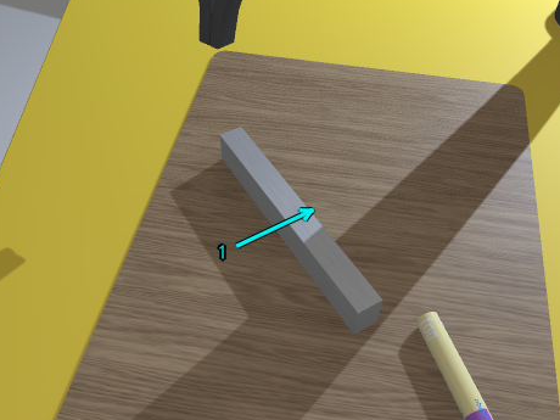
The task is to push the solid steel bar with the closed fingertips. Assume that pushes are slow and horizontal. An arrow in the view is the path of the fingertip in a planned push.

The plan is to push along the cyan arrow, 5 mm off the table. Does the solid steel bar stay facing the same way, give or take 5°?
No.
